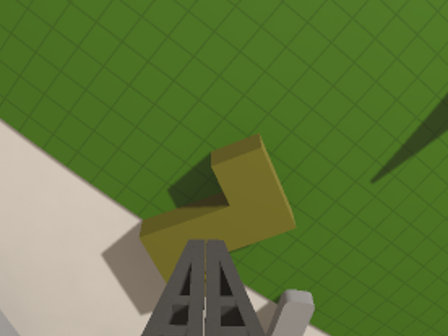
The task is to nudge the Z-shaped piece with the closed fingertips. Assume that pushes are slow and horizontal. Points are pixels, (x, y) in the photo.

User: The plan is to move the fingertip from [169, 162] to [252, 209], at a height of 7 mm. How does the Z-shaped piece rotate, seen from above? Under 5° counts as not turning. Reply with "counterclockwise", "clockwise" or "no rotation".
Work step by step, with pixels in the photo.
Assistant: In the photo, it goes mostly right.
The center of mass is at [217, 224].
The push's line passes above the center of mass.
Pushing right, above the center of mass, turns it clockwise.
Answer: clockwise
